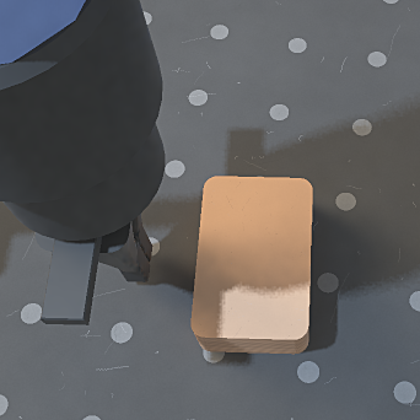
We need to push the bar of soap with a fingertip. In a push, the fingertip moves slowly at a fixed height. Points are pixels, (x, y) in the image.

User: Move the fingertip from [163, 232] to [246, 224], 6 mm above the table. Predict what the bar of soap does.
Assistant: It slides, and turns clockwise by about 20° (seen from above).
